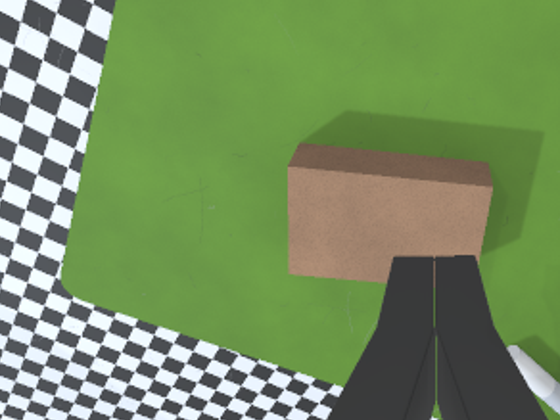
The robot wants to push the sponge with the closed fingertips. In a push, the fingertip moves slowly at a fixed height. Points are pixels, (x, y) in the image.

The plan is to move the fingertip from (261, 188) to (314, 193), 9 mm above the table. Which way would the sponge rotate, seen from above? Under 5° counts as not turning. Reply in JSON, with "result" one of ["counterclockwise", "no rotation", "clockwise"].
{"result": "no rotation"}
